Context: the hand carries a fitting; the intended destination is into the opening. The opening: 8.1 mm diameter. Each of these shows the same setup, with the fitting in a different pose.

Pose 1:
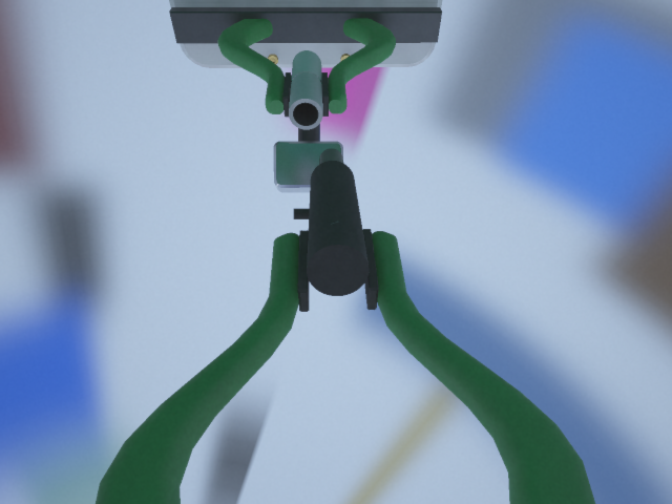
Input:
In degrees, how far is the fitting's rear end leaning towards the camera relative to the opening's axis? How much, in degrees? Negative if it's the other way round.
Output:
13.3
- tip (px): [331, 159]
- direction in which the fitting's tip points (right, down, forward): [-0.05, -0.53, 0.85]

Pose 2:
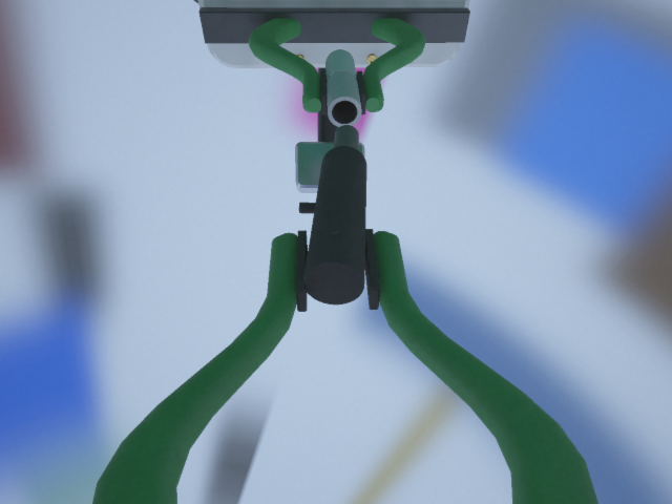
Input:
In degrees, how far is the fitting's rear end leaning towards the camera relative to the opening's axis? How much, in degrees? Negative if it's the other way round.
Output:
3.1
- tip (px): [347, 135]
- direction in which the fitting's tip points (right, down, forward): [0.05, -0.67, 0.74]
